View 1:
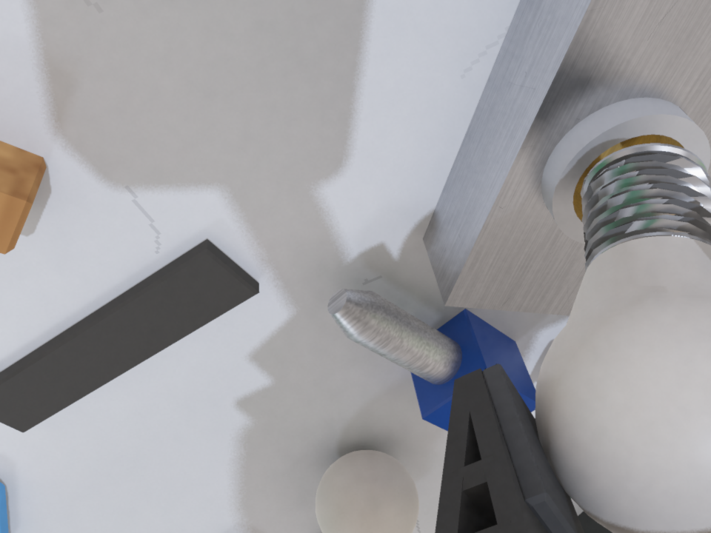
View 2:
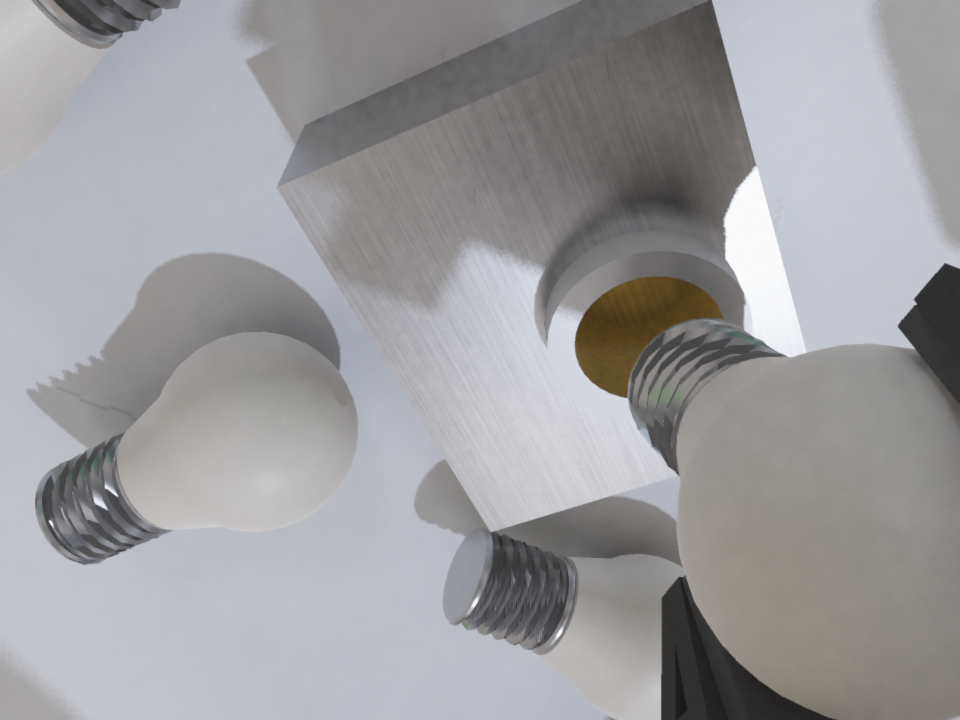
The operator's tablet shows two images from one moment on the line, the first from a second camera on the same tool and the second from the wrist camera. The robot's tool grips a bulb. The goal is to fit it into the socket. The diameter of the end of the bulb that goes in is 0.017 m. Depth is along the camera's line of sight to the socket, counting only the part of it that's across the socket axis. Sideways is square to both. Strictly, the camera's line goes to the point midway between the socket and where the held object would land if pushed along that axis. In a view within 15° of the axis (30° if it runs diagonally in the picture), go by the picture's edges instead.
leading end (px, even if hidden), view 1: (643, 185)
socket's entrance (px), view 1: (630, 185)
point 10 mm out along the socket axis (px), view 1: (661, 226)
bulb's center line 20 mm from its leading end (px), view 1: (657, 299)
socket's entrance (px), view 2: (649, 340)
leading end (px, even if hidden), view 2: (694, 385)
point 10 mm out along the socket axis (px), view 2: (663, 392)
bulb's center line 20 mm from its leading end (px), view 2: (773, 452)
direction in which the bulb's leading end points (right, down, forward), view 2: [-0.14, -0.29, 0.95]
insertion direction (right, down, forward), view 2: [0.00, -0.59, 0.81]
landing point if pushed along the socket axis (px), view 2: (684, 355)
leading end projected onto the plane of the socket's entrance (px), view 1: (625, 161)

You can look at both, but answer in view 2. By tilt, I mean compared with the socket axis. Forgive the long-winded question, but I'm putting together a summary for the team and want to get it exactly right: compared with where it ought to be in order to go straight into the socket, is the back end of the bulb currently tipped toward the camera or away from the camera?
Toward

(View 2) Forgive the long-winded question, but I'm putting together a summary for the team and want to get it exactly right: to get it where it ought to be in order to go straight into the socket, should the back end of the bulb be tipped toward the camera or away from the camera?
Away

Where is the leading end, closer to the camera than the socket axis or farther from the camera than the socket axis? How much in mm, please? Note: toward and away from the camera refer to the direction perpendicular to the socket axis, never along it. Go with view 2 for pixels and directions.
4 mm farther

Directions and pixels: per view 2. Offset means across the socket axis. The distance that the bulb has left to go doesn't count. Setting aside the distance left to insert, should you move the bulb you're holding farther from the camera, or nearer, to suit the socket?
Nearer

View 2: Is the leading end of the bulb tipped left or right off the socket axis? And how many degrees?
14.4° left

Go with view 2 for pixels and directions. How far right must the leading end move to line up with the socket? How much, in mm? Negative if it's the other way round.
-3

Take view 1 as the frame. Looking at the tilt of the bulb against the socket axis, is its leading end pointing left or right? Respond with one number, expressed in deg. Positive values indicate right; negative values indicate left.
20.0
